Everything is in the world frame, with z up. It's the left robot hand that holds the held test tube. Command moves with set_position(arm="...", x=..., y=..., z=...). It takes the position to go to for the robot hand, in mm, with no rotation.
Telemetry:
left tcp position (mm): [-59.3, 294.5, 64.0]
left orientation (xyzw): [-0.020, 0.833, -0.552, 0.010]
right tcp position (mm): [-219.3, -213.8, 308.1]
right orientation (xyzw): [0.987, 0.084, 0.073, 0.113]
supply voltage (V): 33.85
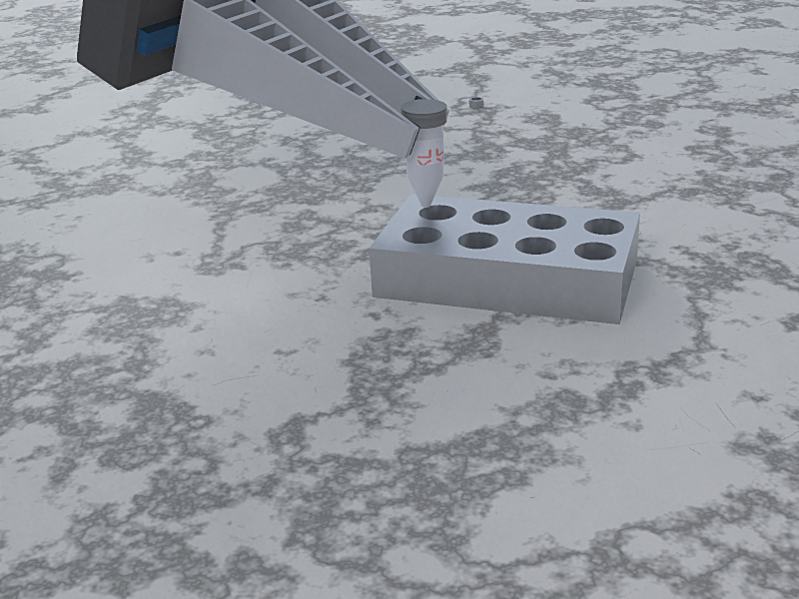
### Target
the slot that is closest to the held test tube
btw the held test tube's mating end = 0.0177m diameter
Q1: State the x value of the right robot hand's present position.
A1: -219.3 mm
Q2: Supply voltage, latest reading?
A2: 33.85 V
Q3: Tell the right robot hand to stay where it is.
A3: set_position(arm="right", x=-219.3, y=-213.8, z=308.1)
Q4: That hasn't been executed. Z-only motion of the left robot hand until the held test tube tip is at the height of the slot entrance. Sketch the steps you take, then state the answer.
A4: Now at [-59.3, 294.5, 64.0]
Move by [0.0, 0.0, -2.2]
x: -59.3 + 0.0 = -59.3
y: 294.5 + 0.0 = 294.5
z: 64.0 - 2.2 = 61.8
Final answer: set_position(arm="left", x=-59.3, y=294.5, z=61.8)
